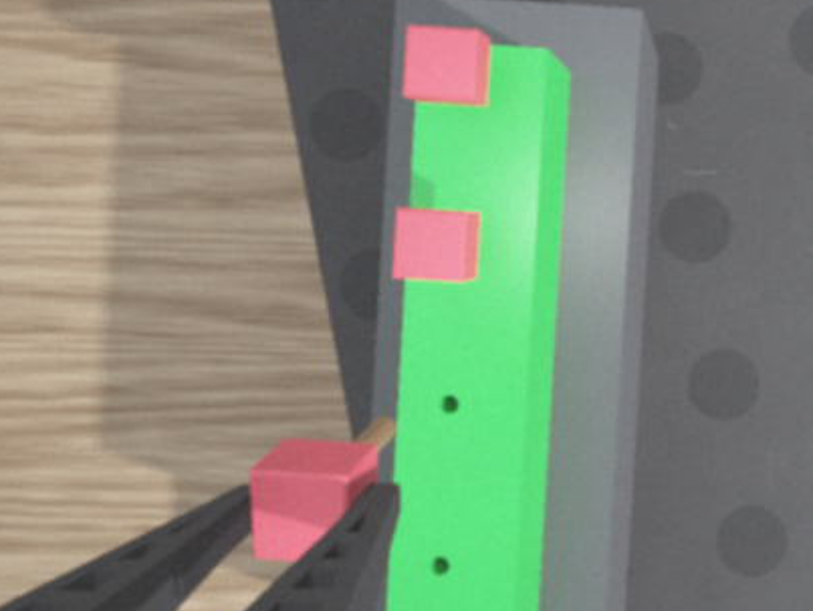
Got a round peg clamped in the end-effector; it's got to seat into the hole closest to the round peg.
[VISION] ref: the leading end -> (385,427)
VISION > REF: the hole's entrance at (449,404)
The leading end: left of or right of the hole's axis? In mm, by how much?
0.0 mm
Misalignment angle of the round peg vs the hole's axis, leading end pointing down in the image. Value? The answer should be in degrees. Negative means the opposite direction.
-11
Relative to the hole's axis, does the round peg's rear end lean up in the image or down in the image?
Down
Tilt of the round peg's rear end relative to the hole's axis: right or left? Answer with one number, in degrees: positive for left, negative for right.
+2
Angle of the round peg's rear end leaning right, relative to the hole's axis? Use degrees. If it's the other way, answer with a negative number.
-2
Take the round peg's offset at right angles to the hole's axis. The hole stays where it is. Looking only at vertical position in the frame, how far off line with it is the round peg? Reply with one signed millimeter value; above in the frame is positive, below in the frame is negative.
+4.2 mm
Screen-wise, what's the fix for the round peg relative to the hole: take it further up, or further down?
Take it further down on the screen.
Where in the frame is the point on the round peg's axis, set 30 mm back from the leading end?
(304,512)
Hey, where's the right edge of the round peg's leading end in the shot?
(396,427)
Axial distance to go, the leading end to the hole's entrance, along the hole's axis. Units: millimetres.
39.2 mm
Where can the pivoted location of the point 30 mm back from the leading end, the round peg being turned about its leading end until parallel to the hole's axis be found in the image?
(309,476)
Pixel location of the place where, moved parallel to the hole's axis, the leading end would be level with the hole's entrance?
(449,385)
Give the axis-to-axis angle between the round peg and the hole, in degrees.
11°
